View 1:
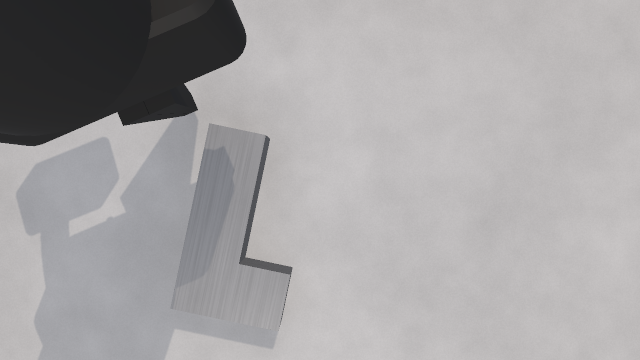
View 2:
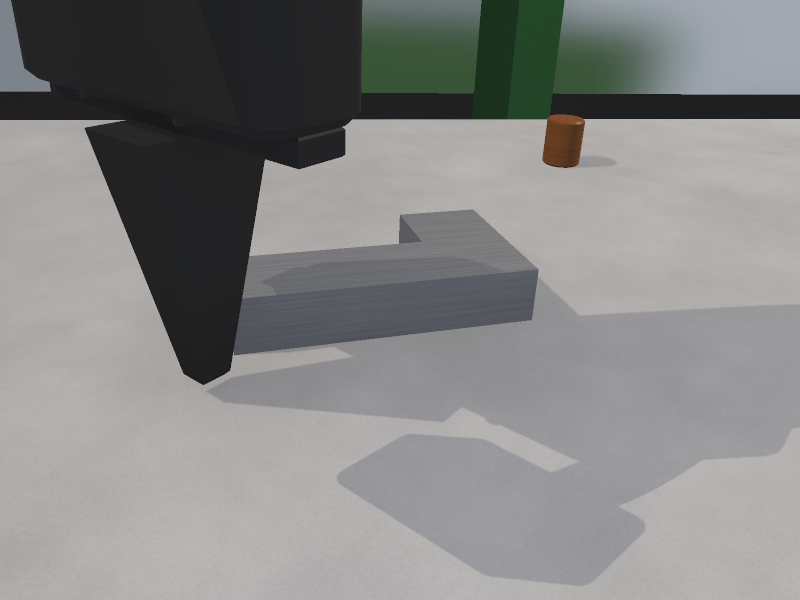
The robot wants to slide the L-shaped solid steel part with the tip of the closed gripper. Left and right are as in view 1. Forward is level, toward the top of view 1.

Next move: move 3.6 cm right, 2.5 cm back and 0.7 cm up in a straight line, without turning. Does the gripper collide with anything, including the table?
Yes.
